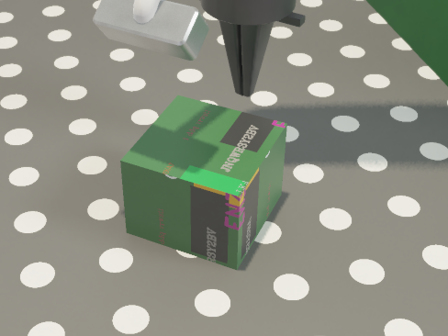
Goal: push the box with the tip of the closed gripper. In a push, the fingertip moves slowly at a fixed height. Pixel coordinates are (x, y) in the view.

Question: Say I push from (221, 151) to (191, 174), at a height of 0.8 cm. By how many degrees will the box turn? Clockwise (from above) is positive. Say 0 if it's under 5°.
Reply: -14
